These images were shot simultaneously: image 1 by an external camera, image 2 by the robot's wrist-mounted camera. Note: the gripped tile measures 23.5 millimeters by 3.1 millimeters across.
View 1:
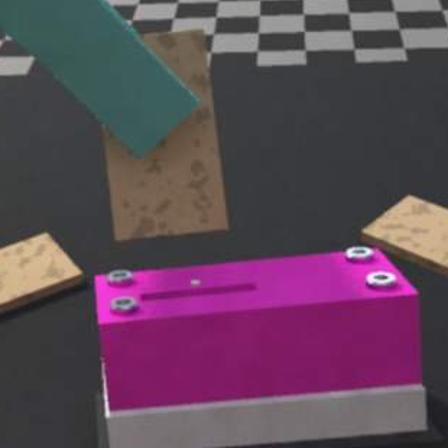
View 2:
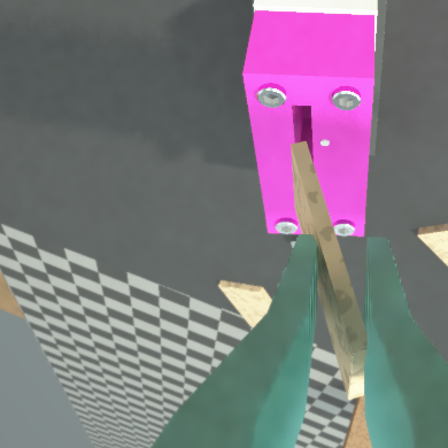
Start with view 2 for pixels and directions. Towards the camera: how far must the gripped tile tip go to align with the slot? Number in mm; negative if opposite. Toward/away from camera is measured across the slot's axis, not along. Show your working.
View 2: leading end at [300, 176], slot at [303, 141]
View 1: leading end at [171, 235], slot at [198, 292]
Let g be the gap along the axis, d the offset away from view 2's camera, and s the offset to the right in view 2
s ≈ 0.0 mm
In view 2 it looks 7.5 mm out along the axis: 0.79 g + 0.61 d = 7.5
In view 1 it looks -4.5 mm across the axis (right is positive): 1.0 d + 0.01 s = -4.5
Solving: g = 13.0 mm, d = -4.5 mm
=> -4.5
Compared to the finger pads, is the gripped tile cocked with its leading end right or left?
left
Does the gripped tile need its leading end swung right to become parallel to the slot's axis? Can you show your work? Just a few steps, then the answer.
Leading end at [300, 176]
30 mm back along its center line: [338, 307]
If it were straight, that would be at [285, 313]
The difference has a component of 51.7 px right
At about 5.54 px/mm, that's 51.7 / 5.54 = 9.3 mm
Its rear end leans asin(9.3 / 30) = 18° that way, so its leading end points left
=> yes
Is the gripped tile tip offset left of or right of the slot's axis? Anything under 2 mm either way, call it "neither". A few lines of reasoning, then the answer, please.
Leading end at [300, 176], slot at [303, 141]
Gap along the axis ≈ 13.0 mm
Pushed straight in, it lands at [304, 128]
Its miss has a component of 0.0 px right
Scale that way ≈ 4.46 px/mm
Offset = 0.0 / 4.46 = 0.0 mm
=> neither
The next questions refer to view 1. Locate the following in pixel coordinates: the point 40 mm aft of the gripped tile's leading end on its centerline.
[149, 48]
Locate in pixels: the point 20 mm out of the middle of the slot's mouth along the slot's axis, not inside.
[190, 202]
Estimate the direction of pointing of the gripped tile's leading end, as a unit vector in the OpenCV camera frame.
[0.10, 0.99, -0.11]
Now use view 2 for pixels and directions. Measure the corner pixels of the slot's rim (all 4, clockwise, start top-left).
[291, 105], [311, 105], [314, 172], [297, 172]
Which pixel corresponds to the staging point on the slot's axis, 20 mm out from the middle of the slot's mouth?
[295, 216]
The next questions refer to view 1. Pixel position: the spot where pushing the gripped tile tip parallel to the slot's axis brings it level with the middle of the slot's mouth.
[176, 293]
